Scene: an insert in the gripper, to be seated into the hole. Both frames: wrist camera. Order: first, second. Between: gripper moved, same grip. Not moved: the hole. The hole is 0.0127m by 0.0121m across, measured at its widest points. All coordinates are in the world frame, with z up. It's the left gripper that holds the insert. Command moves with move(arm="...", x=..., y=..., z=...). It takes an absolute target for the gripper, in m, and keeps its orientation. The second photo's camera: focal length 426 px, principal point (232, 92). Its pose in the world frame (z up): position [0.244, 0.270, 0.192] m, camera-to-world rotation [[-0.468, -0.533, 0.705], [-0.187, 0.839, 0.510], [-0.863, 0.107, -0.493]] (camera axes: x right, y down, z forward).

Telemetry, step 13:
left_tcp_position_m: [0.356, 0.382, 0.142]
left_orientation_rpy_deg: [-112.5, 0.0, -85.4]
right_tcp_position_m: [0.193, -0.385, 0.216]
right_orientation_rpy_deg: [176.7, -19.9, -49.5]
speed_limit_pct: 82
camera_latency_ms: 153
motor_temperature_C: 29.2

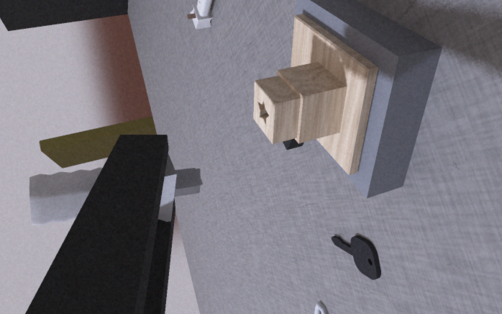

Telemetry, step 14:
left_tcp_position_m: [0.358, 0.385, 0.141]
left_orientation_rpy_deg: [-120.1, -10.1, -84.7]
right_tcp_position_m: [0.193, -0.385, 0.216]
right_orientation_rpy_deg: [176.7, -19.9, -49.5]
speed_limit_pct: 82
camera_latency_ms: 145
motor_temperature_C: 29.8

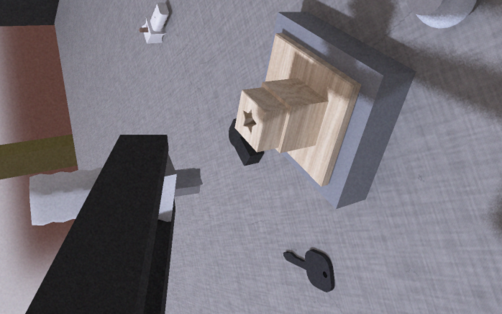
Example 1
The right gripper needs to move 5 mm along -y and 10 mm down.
move(arm="right", x=0.193, y=-0.390, z=0.206)
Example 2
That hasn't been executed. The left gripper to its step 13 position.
move(arm="left", x=0.356, y=0.382, z=0.142)
